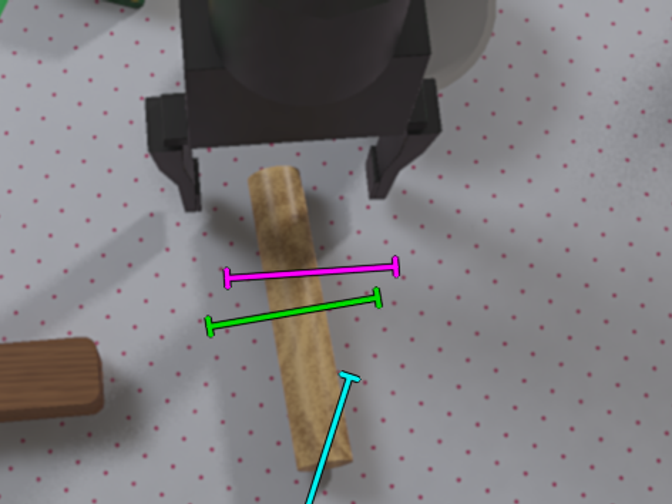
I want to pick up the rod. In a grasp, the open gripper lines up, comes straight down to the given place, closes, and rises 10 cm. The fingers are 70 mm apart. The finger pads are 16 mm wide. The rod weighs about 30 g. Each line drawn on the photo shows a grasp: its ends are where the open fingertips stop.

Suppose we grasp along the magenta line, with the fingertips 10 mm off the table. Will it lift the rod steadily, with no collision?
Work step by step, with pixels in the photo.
Open fingertips: (227, 278) and (395, 266)
Way in: clear.
The fingers overlap it by 13 mm from their tips.
Width at the pads: 22 mm
Once gripped, the pads press on it head-on.
Weight: about 30 g
Center of mass: (298, 316), 19 mm horizontally from the middle of where it's gripped
The pads can hold that.
Answer: Yes
